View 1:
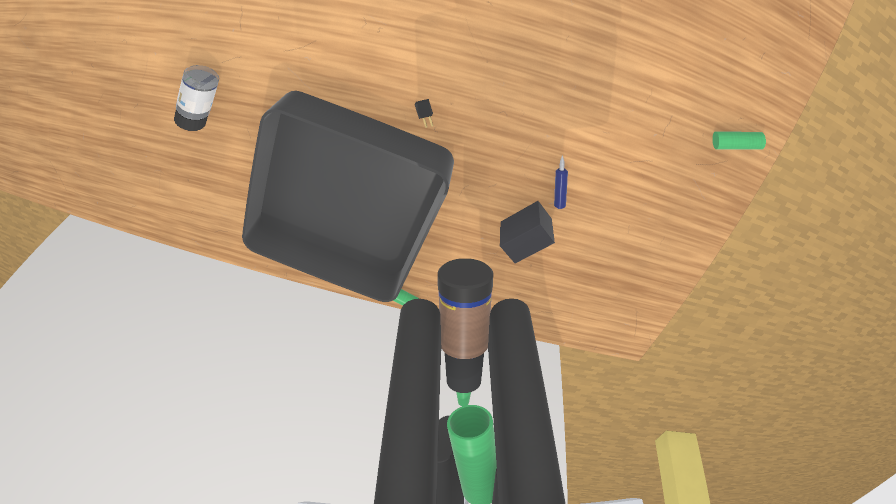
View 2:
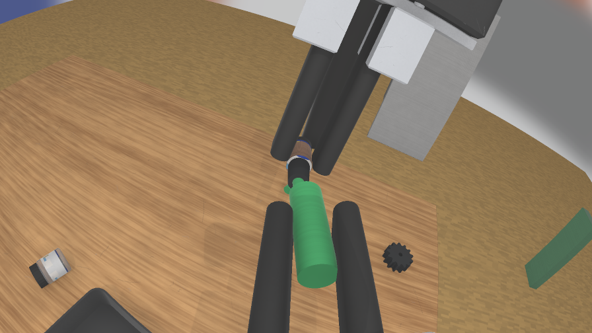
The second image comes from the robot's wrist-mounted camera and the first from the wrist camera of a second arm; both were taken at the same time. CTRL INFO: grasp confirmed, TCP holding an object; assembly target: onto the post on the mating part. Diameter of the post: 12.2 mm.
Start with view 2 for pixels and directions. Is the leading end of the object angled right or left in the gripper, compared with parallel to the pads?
Left

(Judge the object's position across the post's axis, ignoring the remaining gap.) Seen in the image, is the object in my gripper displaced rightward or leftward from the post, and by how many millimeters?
Rightward, 4 mm

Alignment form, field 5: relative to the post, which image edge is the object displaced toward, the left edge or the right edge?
Right edge

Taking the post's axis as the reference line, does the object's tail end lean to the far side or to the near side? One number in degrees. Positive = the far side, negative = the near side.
4

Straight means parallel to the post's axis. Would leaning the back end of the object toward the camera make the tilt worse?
No

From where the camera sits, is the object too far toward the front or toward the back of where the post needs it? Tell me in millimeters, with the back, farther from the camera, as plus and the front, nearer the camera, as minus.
-4 mm

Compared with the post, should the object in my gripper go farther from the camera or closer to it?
It should go farther from the camera.

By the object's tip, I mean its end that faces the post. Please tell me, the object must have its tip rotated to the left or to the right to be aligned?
To the right.

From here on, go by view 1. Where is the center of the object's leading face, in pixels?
[469, 421]

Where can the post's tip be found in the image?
[463, 402]

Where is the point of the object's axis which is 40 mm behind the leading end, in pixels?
[480, 481]

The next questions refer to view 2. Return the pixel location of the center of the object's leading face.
[305, 193]

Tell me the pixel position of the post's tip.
[297, 194]

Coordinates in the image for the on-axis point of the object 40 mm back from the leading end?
[315, 261]

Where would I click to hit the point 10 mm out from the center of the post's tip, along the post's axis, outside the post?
[297, 206]

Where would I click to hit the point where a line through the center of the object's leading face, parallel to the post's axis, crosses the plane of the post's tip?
[305, 188]

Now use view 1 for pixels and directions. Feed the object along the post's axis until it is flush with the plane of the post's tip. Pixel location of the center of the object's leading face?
[470, 412]

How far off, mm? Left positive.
-2 mm
